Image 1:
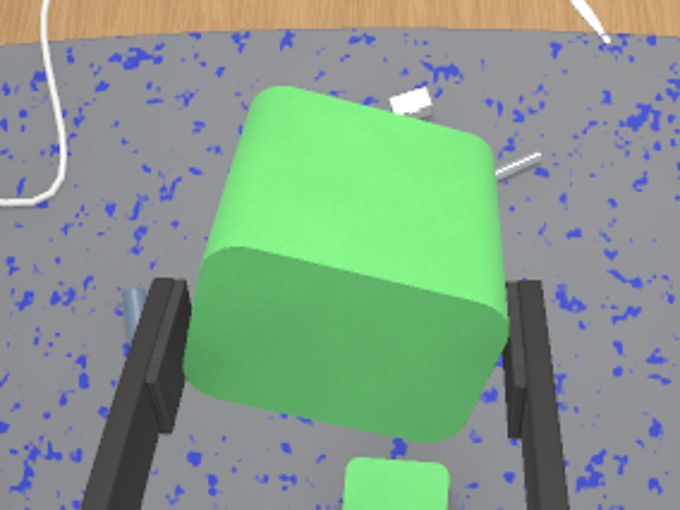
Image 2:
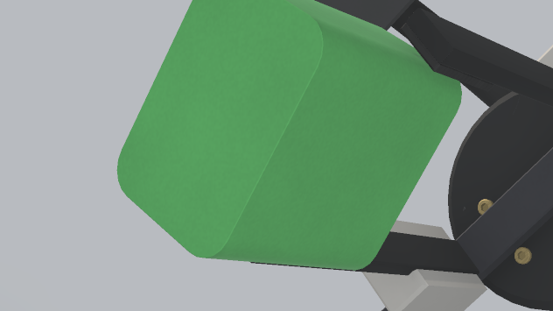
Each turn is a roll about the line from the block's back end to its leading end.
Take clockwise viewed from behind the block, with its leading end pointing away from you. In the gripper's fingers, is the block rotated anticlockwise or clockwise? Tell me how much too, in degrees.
17° clockwise
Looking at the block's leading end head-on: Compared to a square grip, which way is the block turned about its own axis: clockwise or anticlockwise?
anticlockwise
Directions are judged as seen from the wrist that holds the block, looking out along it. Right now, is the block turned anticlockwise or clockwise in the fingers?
clockwise
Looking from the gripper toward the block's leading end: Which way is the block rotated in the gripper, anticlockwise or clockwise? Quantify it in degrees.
17° clockwise
